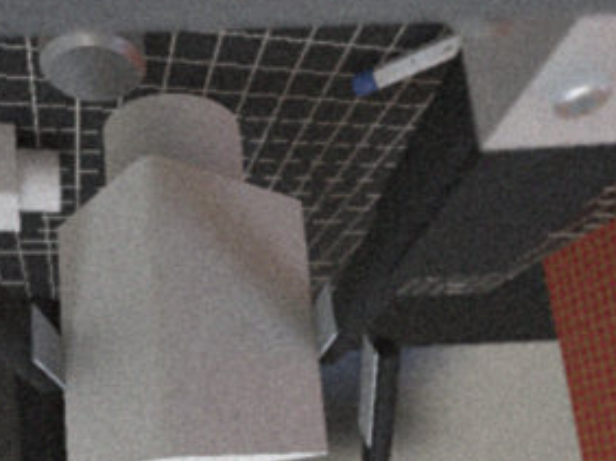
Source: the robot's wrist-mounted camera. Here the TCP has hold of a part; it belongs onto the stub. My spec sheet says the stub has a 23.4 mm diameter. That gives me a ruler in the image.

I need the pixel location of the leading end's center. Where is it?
(172, 133)
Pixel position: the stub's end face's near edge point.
(89, 45)
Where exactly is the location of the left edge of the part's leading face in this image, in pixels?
(103, 133)
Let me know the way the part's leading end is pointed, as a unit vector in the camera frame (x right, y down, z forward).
[-0.09, -0.98, 0.16]
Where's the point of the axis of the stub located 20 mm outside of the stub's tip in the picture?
(100, 156)
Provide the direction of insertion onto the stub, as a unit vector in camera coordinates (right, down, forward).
[-0.11, -0.98, 0.17]
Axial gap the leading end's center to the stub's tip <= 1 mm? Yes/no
no
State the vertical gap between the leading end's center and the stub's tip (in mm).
15.9
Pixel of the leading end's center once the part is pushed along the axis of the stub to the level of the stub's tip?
(166, 70)
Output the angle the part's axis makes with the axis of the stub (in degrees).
1
